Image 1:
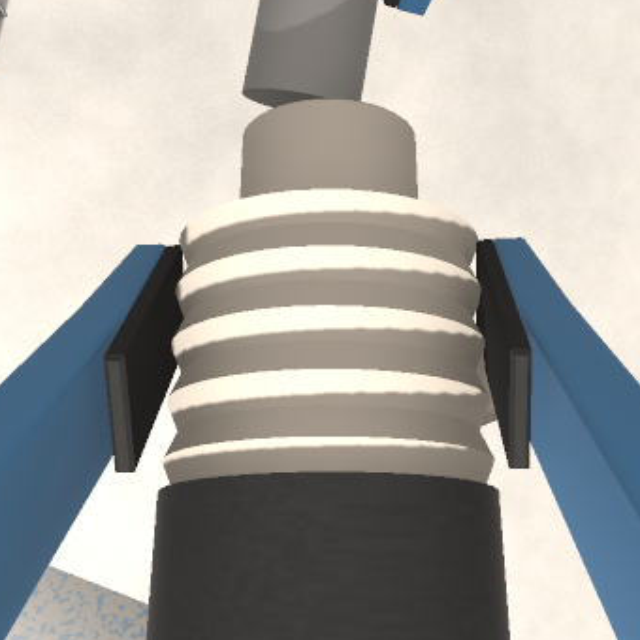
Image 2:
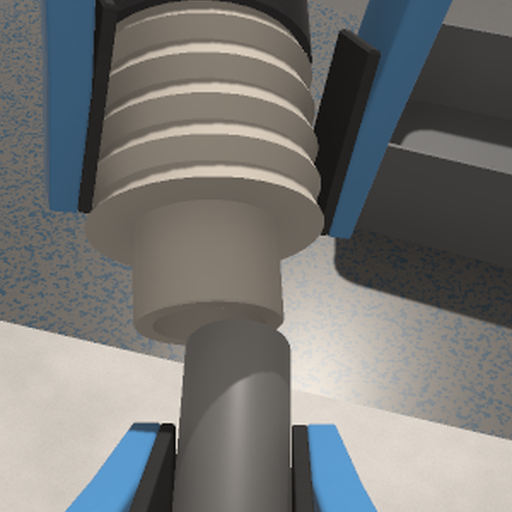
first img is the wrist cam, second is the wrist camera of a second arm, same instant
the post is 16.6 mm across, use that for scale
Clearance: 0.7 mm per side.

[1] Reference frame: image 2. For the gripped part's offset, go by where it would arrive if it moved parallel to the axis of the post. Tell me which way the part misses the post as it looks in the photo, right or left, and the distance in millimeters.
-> Left, 4.8 millimeters
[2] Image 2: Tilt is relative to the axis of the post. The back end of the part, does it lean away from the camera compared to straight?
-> No
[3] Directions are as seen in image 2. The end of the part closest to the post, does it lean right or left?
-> It leans right.
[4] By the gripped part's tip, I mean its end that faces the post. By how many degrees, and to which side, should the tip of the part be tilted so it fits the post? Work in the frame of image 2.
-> 5° to the left
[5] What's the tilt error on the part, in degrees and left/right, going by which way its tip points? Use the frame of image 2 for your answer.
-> 5° right
